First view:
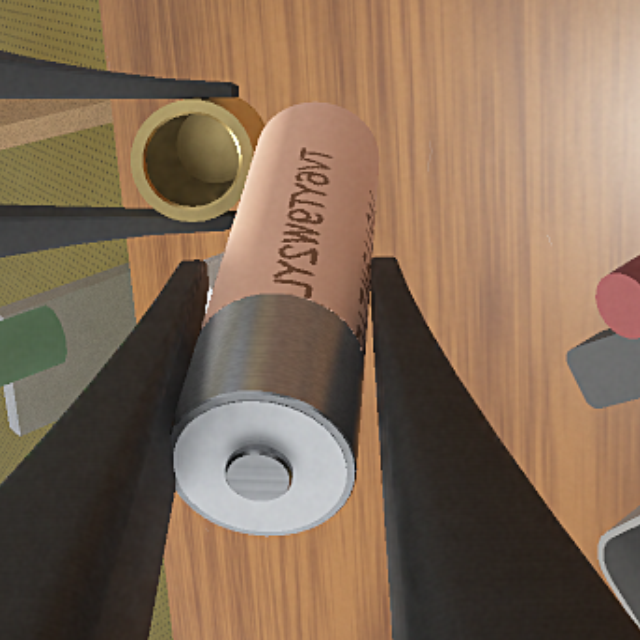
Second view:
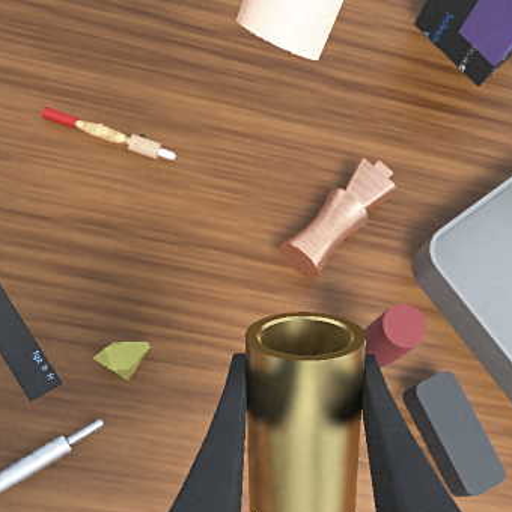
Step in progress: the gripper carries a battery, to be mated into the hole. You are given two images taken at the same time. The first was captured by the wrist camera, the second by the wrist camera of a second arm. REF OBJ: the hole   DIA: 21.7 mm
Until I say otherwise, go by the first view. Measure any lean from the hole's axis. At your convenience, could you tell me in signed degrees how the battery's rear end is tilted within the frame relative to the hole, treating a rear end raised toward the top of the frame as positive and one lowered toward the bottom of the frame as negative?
-23°
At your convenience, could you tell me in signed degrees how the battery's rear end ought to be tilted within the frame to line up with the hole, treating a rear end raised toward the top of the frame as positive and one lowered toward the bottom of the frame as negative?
+23°
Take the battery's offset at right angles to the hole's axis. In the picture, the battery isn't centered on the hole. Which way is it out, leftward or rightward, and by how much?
Rightward, 30.2 mm
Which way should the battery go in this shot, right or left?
It should go left.
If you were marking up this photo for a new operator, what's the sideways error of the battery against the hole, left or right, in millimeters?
Right, 30.2 mm
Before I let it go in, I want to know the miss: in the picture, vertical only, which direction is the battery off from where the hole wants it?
Up
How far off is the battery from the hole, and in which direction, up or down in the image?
6.8 mm up
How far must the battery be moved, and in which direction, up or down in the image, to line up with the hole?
6.8 mm down
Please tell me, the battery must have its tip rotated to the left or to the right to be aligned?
To the left.
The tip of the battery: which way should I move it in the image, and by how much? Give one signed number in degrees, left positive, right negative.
4°
